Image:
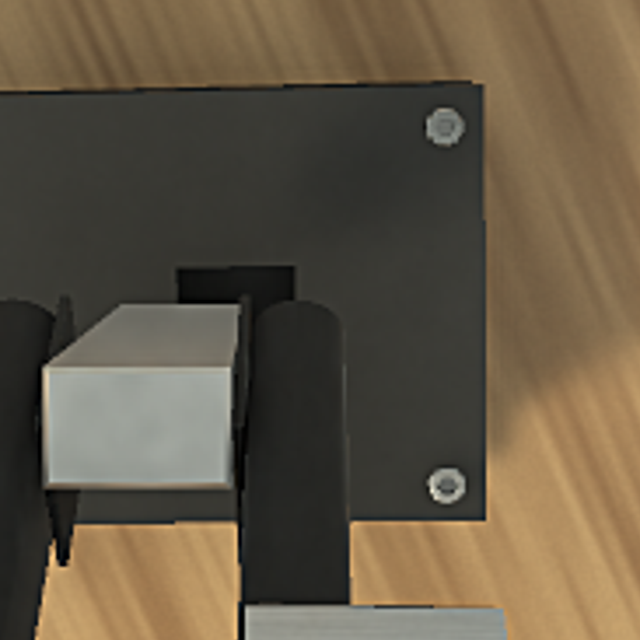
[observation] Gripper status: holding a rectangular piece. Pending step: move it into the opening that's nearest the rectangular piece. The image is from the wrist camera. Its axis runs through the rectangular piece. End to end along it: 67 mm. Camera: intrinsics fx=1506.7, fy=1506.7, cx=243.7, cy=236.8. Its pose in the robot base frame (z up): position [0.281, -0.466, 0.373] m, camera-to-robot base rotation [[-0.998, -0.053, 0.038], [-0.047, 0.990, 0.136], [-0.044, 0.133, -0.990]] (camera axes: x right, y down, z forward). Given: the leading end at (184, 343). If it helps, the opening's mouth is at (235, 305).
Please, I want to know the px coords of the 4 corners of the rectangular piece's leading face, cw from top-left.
(127, 307), (242, 307), (242, 378), (127, 378)

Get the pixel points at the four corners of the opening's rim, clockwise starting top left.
(175, 267), (294, 265), (296, 342), (177, 344)

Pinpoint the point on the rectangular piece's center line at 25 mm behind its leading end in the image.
(171, 367)

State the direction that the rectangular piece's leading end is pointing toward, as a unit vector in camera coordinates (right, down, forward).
[0.02, -0.04, 1.00]

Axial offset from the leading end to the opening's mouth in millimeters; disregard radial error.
Unclear when looking along the axis: probably 8 to 30 mm. A look from the side would settle it.

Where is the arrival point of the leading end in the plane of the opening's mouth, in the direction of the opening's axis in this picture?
(193, 321)

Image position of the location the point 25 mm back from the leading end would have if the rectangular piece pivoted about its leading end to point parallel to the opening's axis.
(166, 388)

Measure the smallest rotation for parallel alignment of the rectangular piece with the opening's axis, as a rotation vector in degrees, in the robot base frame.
[-6, 1, 0]

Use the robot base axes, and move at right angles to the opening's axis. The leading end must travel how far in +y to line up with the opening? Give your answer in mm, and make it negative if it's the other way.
-3

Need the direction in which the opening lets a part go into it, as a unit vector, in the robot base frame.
[0.00, 0.00, -1.00]

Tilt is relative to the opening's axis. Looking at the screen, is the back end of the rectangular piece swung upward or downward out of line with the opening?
upward

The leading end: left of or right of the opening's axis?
Left

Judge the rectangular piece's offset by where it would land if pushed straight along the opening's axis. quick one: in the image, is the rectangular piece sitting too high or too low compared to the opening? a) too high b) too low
b

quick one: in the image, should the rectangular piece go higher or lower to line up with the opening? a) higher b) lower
a
